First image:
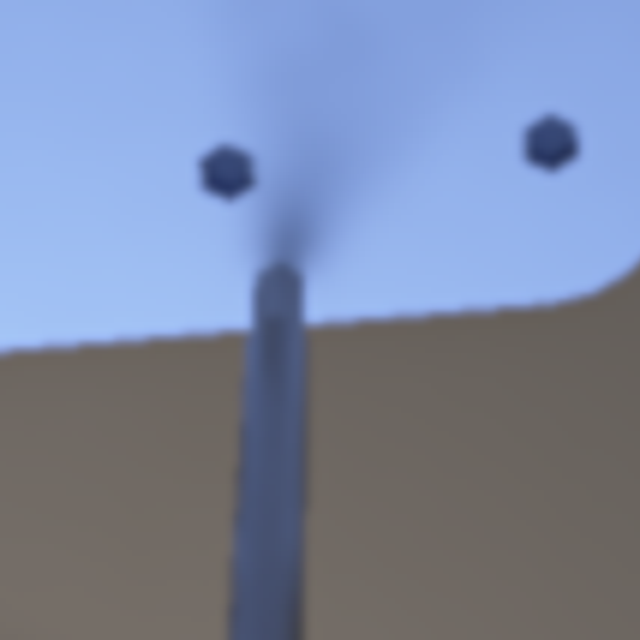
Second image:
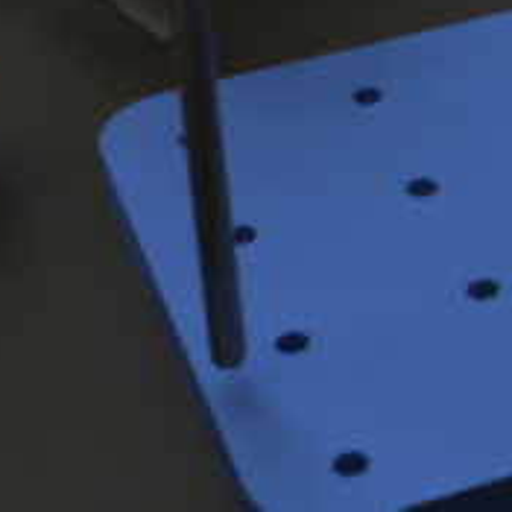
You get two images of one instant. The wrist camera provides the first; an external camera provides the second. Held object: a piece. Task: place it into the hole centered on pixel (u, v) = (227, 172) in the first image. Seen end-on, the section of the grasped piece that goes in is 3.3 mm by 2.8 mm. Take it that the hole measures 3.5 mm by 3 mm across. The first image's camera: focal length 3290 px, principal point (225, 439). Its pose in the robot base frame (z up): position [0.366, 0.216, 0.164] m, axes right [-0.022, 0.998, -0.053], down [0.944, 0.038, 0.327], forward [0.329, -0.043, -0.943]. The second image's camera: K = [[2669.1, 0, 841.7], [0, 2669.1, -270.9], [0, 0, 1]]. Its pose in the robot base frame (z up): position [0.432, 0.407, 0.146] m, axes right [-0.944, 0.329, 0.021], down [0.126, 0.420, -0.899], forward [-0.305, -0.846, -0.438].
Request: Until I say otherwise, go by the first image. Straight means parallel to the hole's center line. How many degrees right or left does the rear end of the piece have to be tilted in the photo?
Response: 1.6° left.
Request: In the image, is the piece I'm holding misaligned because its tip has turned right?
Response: No
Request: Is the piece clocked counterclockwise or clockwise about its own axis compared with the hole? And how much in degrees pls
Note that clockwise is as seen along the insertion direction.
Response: clockwise, 6.1 degrees
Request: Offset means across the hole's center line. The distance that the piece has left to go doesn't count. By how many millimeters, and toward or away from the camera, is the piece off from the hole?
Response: 5.5 mm away from the camera.
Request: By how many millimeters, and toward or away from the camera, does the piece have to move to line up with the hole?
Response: 5.5 mm toward the camera.
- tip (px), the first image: (279, 287)
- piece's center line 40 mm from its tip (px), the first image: (268, 561)
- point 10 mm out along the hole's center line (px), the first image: (217, 220)
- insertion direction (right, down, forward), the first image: [0.05, -0.33, 0.94]
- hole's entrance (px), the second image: (292, 342)
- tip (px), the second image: (229, 360)
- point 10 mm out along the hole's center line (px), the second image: (284, 253)
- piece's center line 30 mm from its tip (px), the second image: (197, 82)
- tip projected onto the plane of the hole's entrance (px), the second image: (231, 377)
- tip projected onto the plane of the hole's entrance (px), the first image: (280, 278)
